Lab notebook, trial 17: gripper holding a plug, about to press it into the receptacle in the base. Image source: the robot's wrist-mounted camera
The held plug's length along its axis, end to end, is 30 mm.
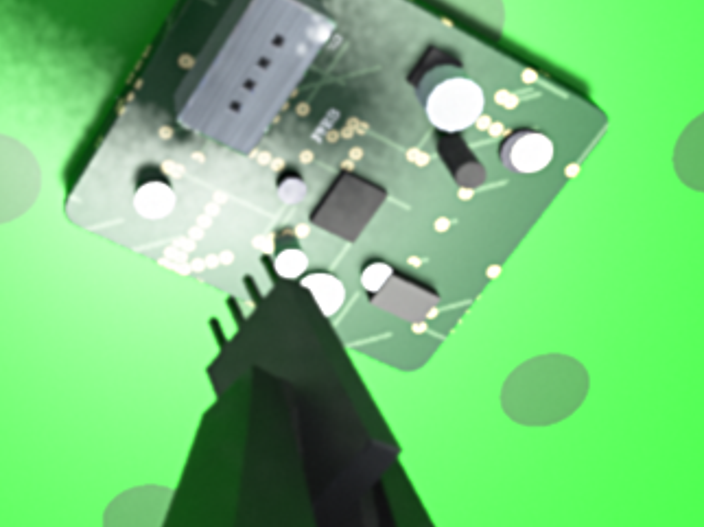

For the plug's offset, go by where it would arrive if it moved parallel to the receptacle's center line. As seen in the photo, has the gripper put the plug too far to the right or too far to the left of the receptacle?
It has put it too far to the left.
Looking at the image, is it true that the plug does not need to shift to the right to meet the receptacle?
No
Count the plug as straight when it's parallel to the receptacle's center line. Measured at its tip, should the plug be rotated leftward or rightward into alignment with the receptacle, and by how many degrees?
Rightward, 9°
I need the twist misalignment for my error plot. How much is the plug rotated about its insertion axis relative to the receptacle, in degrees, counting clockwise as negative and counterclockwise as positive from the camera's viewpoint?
-6°
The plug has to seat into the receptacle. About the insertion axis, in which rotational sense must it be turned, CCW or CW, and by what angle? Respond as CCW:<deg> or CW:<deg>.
CCW:6
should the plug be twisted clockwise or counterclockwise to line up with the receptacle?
counterclockwise
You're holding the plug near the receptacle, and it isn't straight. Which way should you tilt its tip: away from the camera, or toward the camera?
away
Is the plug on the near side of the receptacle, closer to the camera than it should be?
No
